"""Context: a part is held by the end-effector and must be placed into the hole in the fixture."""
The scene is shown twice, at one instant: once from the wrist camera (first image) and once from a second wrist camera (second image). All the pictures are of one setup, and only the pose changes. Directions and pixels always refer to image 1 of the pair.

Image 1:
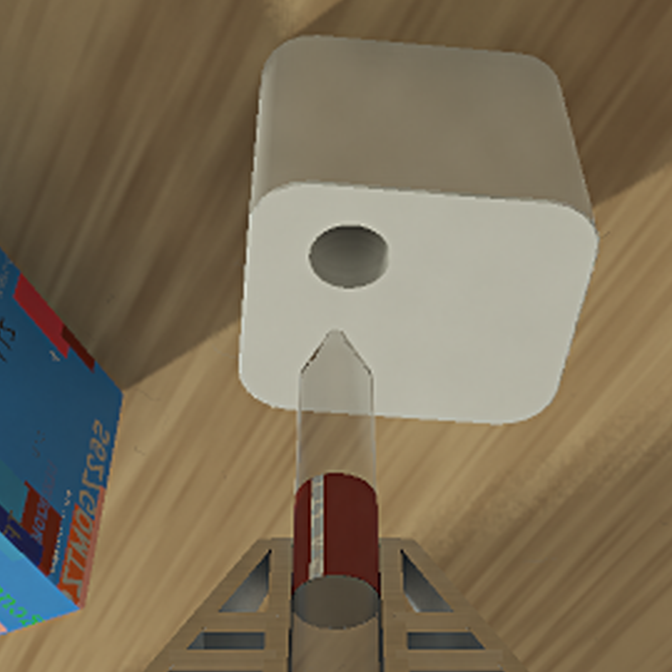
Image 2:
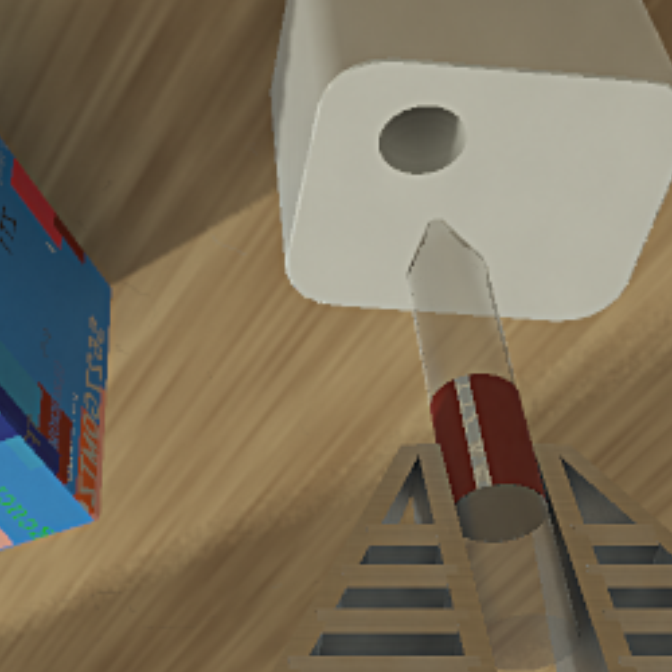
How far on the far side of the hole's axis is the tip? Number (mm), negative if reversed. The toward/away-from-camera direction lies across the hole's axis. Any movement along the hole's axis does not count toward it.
-5.0

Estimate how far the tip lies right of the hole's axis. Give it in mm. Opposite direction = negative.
-2.0

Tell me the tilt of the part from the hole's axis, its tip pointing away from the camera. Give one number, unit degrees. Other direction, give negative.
0
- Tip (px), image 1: [335, 336]

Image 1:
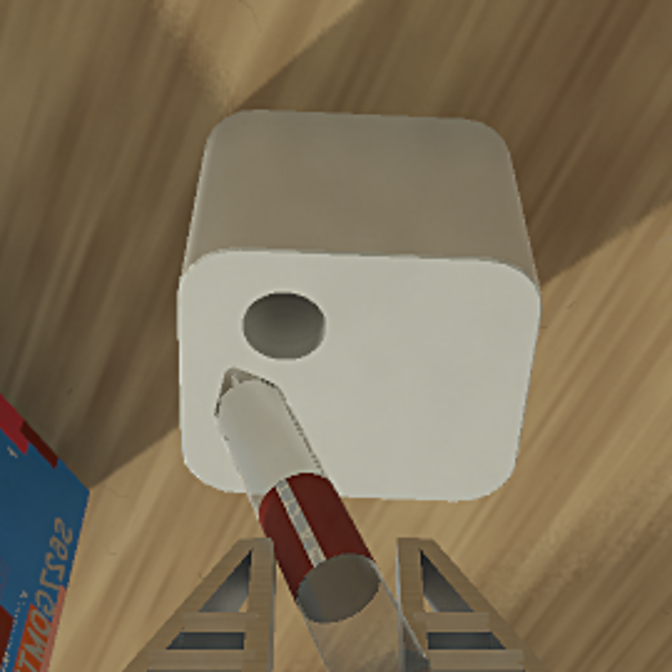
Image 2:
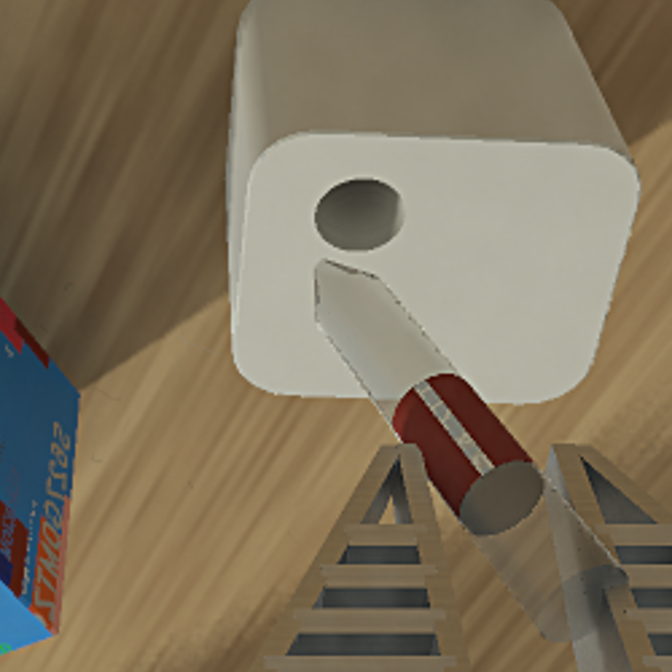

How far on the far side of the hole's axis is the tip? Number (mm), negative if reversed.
-1.6

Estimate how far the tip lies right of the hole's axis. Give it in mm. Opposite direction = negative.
-6.6

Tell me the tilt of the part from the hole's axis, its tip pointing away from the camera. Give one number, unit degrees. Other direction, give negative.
6
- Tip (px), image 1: [232, 374]
